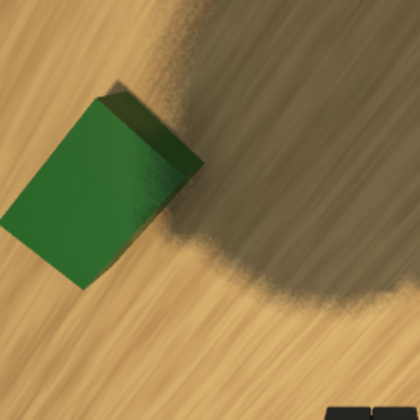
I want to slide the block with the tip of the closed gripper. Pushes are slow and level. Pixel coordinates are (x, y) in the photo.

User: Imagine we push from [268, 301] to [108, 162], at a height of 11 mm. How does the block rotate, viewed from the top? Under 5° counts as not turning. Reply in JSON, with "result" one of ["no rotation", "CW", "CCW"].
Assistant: {"result": "CCW"}
